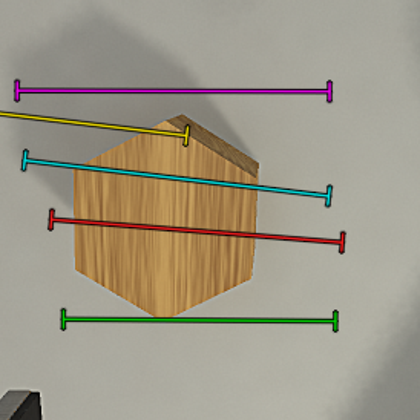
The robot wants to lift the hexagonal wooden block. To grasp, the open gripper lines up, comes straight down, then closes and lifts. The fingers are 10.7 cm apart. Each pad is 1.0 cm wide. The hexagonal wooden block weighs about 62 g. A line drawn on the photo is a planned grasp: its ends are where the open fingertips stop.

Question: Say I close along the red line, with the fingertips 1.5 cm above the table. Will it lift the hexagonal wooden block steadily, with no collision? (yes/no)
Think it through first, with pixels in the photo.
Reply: Open fingertips: (51, 219) and (342, 242)
Way in: clear.
The fingers overlap it by 1.9 cm from their tips.
Width at the pads: 5.9 cm
Once gripped, the pads press on it head-on.
Weight: about 62 g
Center of mass: (172, 212), 0.7 cm horizontally from the middle of where it's gripped
The pads can hold that.
Answer: yes
